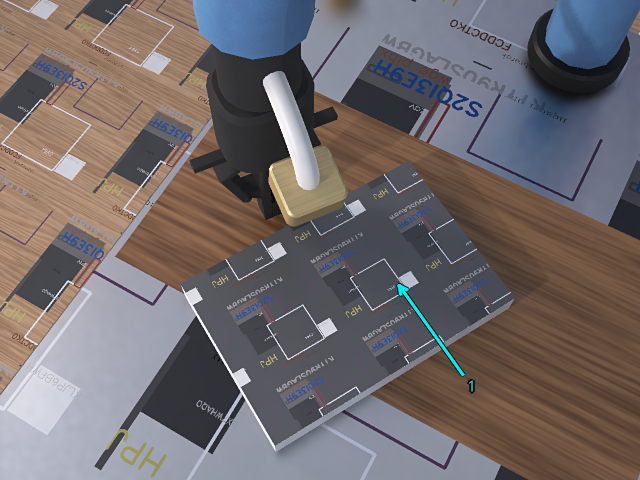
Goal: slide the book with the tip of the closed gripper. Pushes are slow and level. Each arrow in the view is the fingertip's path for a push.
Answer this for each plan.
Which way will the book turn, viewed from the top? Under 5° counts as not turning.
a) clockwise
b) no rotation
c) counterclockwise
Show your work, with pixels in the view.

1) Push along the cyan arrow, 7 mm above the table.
Center of mass: [346, 296]
Path: [462, 374] to [399, 285]
Looking along the push, its line passes 42 mm right of the center of mass.
Pushing on the right turns it counterclockwise.
Answer: c
